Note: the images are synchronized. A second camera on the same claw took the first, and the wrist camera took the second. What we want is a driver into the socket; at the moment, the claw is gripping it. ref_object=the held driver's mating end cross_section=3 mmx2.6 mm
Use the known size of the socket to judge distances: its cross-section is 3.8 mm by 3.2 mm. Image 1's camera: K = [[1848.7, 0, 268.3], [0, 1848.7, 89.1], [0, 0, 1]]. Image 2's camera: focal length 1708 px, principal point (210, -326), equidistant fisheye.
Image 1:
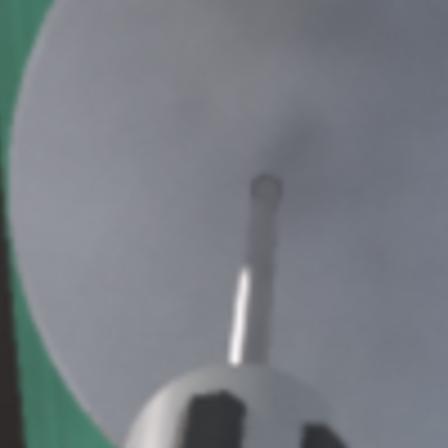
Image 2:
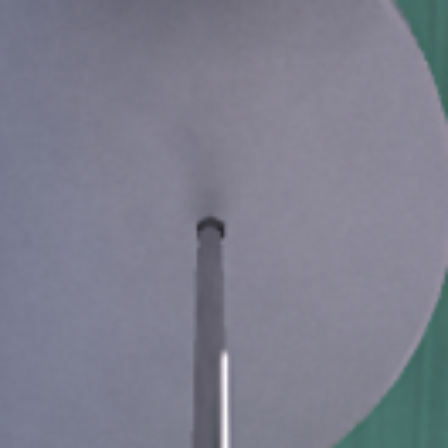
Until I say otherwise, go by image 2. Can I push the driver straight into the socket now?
Yes. It's lined up and straight, so push it straight in.
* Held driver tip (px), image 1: (266, 190)
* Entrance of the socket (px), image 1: (265, 190)
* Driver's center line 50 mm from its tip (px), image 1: (250, 355)
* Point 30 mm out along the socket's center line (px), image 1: (257, 276)
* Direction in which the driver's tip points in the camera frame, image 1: [0.02, -0.21, 0.98]
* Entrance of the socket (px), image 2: (210, 230)
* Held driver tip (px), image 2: (209, 237)
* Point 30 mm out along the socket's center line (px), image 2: (210, 347)
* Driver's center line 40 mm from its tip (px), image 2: (209, 404)
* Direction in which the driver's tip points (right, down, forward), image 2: [0.00, -0.07, 1.00]
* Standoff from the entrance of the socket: 1.3 mm
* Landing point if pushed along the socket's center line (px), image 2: (209, 232)
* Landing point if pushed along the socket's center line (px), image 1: (266, 187)
